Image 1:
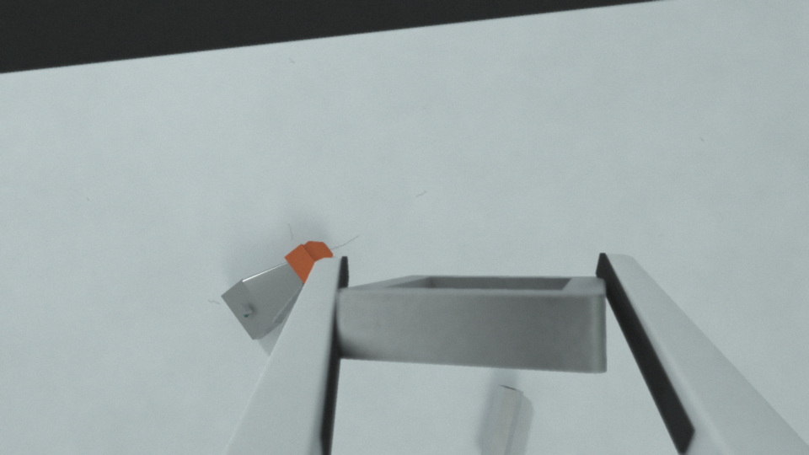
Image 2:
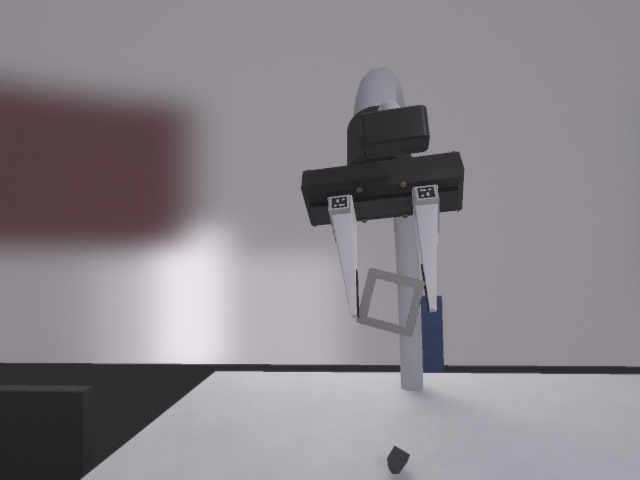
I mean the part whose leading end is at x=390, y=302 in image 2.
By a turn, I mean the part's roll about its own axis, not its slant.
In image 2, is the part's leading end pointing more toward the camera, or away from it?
Toward
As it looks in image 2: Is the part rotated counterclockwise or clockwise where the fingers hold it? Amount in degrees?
Clockwise, 19°
